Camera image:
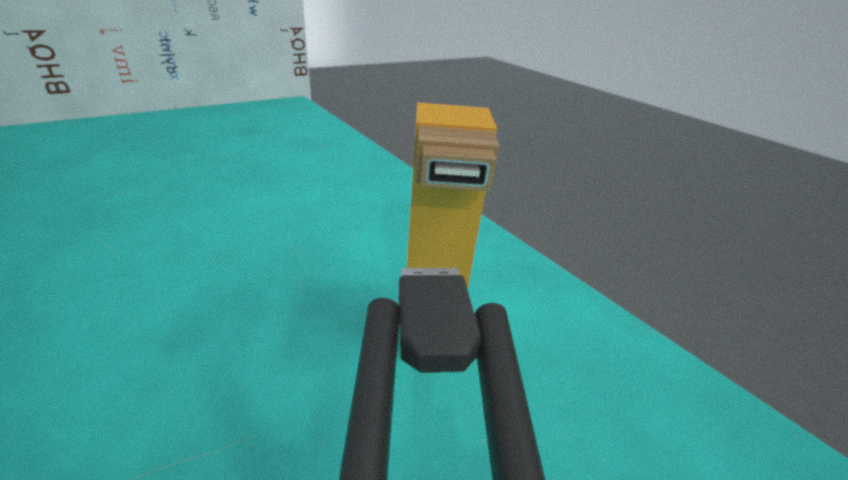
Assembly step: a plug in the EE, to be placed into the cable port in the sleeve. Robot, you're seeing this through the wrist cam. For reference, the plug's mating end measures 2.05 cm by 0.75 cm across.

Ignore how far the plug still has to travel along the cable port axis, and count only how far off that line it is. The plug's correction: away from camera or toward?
Toward the camera.

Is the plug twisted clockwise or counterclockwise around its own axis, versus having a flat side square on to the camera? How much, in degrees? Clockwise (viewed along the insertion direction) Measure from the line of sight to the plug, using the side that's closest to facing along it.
clockwise, 11°

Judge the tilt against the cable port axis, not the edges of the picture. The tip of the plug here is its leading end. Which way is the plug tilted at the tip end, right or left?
Left

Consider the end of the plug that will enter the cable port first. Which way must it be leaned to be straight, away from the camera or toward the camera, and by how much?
Toward the camera, 2°

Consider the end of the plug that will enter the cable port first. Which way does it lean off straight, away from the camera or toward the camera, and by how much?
Away from the camera, 2°

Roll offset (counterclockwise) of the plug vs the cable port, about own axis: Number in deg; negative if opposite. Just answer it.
+1
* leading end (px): (429, 276)
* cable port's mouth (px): (457, 173)
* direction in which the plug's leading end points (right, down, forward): [-0.08, -0.52, 0.85]
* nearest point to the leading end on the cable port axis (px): (462, 206)
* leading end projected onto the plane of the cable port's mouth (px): (429, 237)
